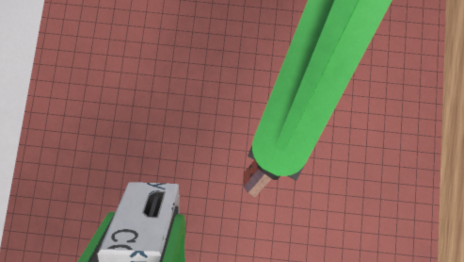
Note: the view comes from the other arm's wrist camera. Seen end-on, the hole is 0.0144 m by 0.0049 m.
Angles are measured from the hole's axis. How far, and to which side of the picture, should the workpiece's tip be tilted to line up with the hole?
35° to the right
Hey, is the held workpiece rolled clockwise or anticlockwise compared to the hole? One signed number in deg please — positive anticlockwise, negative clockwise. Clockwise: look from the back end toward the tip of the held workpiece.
-2
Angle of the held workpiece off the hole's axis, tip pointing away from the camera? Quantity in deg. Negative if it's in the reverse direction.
-1
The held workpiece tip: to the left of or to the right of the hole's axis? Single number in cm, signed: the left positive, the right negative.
-3.18
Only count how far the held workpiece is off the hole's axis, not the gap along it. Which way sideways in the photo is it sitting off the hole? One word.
right
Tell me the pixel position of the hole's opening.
[153, 203]
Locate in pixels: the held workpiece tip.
[248, 183]
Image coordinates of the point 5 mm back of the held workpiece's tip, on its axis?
[257, 172]
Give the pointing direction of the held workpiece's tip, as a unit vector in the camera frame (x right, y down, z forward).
[-0.59, 0.73, 0.35]
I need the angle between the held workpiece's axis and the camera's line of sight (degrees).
68°
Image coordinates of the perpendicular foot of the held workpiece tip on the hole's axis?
[152, 182]
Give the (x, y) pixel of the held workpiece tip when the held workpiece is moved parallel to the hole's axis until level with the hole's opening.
[247, 205]
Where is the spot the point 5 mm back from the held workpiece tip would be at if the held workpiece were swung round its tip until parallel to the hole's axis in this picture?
[249, 170]
